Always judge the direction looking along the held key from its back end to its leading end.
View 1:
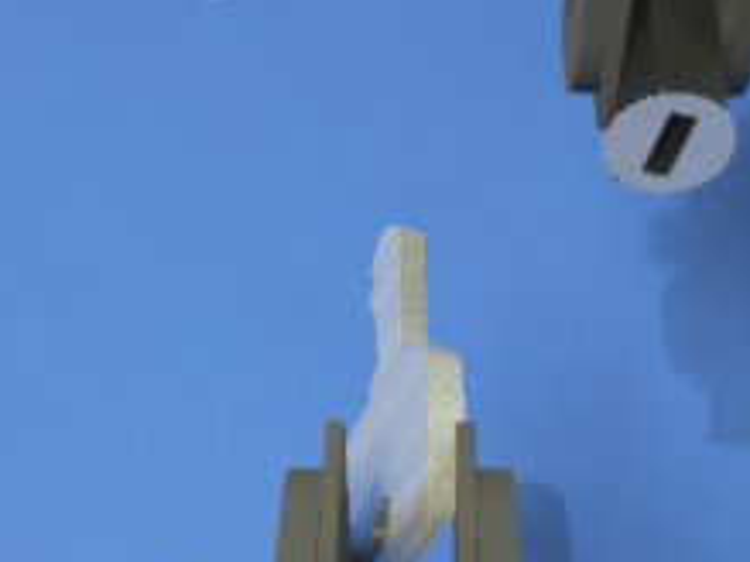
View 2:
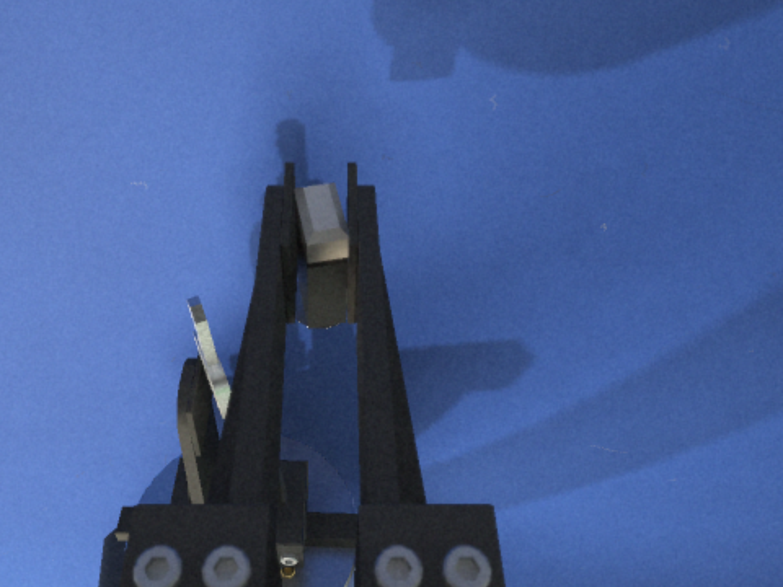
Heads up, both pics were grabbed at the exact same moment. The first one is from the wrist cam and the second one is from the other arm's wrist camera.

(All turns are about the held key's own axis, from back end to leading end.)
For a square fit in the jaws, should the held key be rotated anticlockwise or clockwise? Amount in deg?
anticlockwise, 25.4°
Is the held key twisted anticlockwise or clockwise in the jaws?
clockwise
